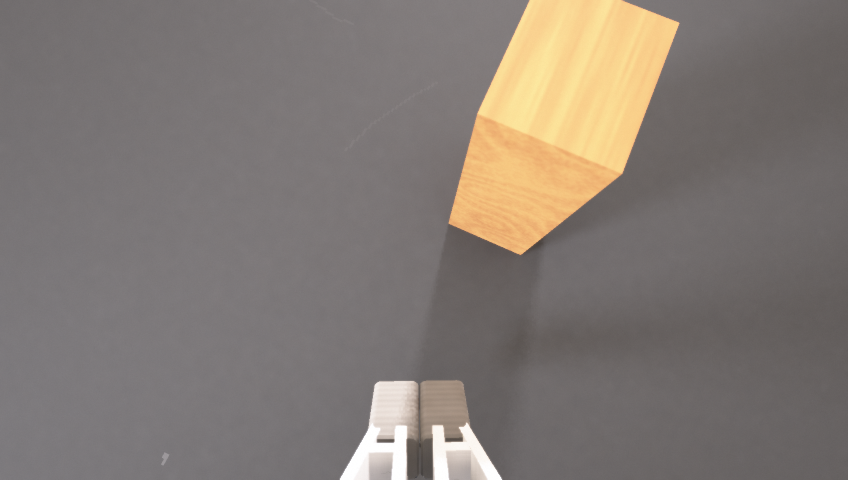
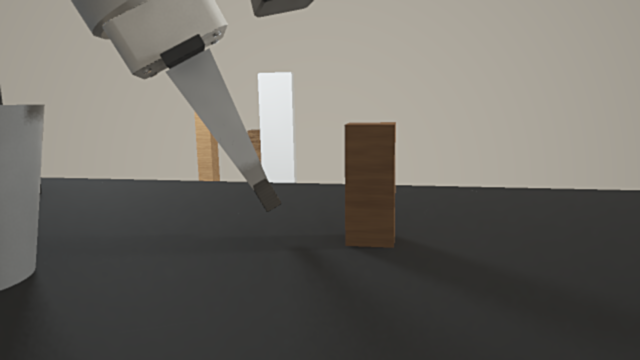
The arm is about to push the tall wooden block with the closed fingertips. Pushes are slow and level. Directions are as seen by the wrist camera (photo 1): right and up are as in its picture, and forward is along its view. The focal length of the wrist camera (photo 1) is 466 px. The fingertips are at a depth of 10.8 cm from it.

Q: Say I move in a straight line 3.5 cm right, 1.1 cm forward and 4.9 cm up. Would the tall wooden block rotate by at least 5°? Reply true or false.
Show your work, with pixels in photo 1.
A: The push goes from (419, 399) to (555, 191).
In photo 1, it goes mostly up.
The center of mass is at (528, 153). Projected to the push's height, it's at (516, 174).
The push's line passes right of the center of mass.
Pushing up, right of the center of mass, turns it counterclockwise.
Answer: true
